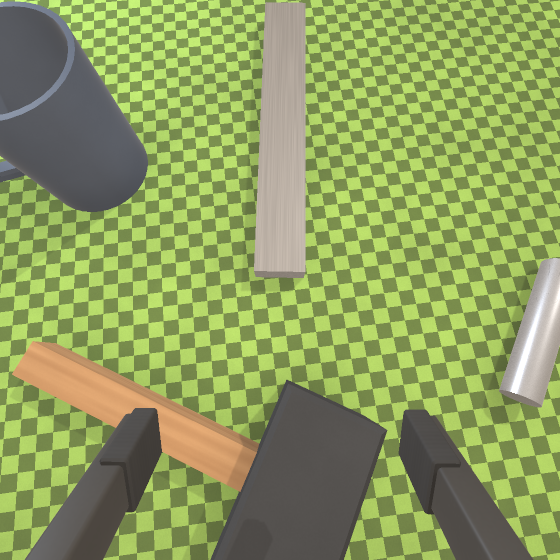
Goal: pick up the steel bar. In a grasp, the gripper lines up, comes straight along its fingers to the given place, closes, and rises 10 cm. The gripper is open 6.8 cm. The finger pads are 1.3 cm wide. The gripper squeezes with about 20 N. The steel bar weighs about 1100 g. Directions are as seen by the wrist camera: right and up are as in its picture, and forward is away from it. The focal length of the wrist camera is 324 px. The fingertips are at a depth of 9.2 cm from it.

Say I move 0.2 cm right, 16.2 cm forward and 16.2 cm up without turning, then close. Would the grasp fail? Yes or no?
No

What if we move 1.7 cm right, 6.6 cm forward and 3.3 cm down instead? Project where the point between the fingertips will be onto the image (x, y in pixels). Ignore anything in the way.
(314, 436)

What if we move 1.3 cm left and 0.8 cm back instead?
(230, 445)
